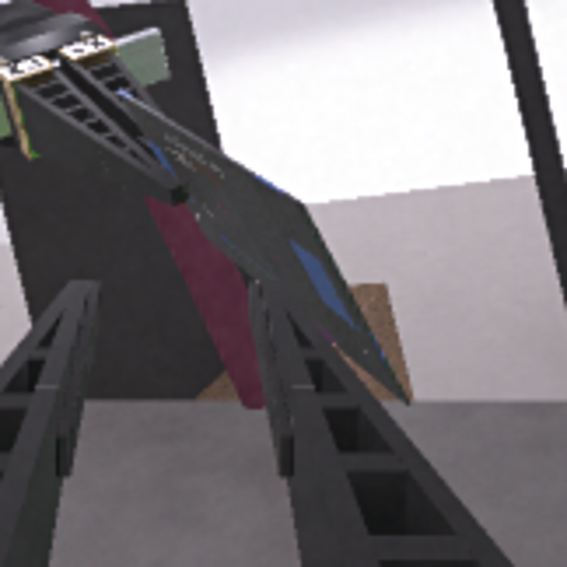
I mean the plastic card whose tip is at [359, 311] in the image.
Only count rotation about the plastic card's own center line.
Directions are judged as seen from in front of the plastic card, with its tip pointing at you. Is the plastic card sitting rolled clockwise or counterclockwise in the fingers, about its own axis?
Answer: Counterclockwise
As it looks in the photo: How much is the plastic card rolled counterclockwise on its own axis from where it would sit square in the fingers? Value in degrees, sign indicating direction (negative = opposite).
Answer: 17
